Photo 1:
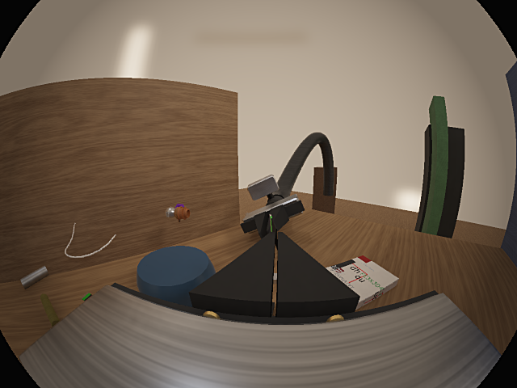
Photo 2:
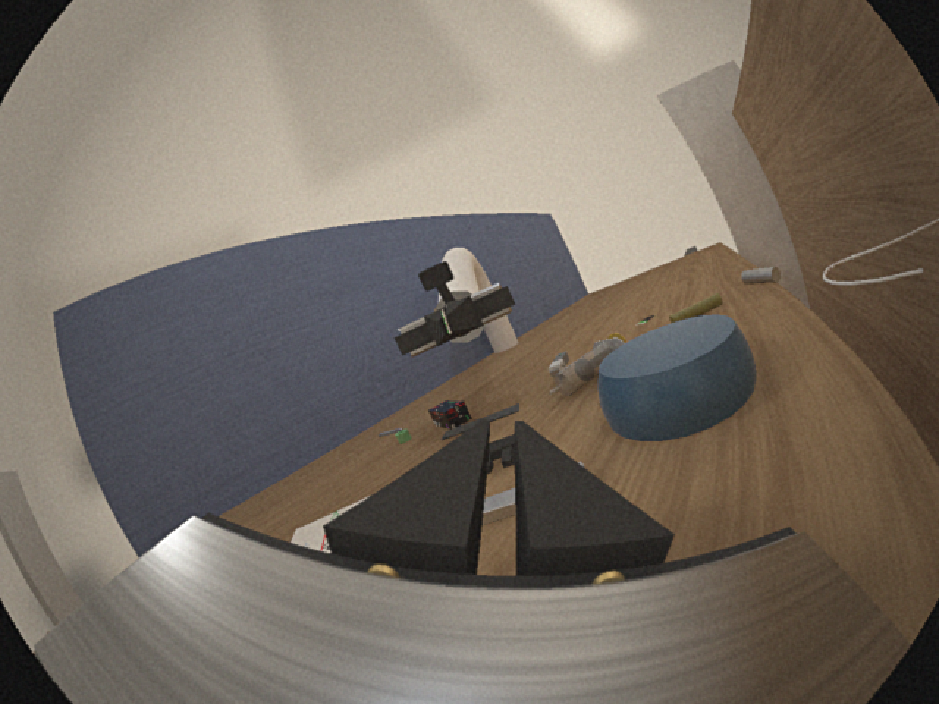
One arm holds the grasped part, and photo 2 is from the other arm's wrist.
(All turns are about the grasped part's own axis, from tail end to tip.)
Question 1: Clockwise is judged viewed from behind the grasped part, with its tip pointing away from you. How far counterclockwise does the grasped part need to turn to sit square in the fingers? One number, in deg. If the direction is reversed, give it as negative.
-4
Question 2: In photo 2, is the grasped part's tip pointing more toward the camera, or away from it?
toward
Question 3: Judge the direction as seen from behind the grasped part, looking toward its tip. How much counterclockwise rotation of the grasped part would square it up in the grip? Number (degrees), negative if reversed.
-4
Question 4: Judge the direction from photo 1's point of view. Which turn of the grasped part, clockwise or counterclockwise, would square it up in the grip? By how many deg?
clockwise, 4°
